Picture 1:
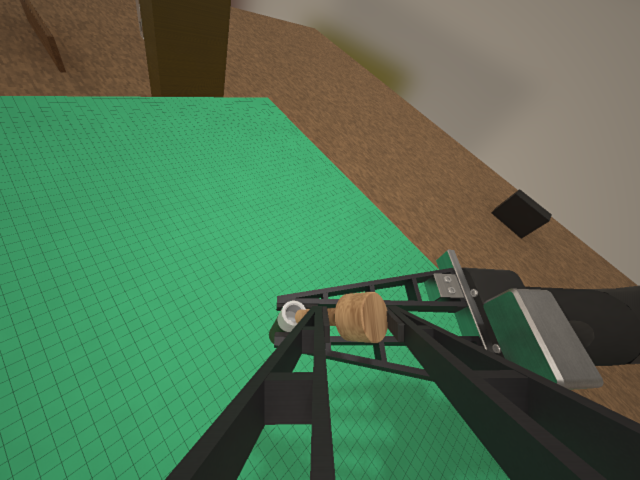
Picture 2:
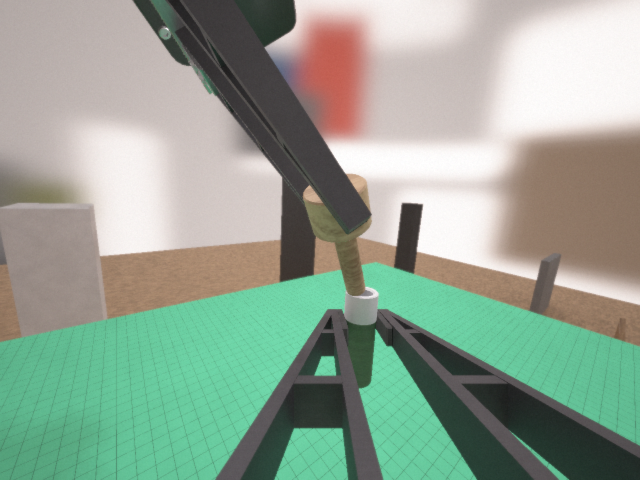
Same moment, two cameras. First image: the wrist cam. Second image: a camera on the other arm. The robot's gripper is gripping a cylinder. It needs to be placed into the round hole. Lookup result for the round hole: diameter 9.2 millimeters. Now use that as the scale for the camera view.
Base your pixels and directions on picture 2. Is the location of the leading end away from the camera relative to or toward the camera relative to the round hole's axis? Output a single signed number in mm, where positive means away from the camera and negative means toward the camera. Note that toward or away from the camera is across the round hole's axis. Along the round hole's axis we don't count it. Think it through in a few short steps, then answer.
Picture 2: leading end at (355, 288), round hole at (362, 291)
Picture 1: leading end at (300, 317), round hole at (294, 312)
Let g be the gap along the axis, d the offset away from picture 2's camera, and s the offset to the right in picture 2
s ≈ -2.6 mm
In picture 2 it looks 0.9 mm out along the axis: 0.94 g + 0.35 d = 0.9
In picture 1 it looks 4.0 mm across the axis (right is positive): -0.92 d - 0.39 s = 4.0
Solving: g = 2.2 mm, d = -3.2 mm
So: -3.2

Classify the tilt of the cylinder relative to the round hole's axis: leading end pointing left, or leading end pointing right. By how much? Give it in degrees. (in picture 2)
Right, 10 degrees

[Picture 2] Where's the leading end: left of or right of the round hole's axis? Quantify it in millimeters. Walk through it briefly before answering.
Leading end at (355, 288), round hole at (362, 291)
Gap along the axis ≈ 2.2 mm
Pushed straight in, it lands at (355, 293)
Its miss has a component of 6.4 px left
Scale that way ≈ 2.47 px/mm
Offset = 6.4 / 2.47 = 2.6 mm
So: Left, 2.6 mm

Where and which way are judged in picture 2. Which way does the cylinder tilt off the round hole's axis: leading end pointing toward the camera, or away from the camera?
Away
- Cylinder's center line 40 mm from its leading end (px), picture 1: (365, 316)
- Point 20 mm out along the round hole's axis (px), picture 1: (305, 297)
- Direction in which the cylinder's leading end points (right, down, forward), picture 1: [-0.71, 0.21, 0.67]
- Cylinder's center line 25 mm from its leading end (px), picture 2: (345, 240)
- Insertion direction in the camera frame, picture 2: [-0.04, 0.99, 0.16]
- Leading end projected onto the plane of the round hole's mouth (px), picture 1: (299, 318)
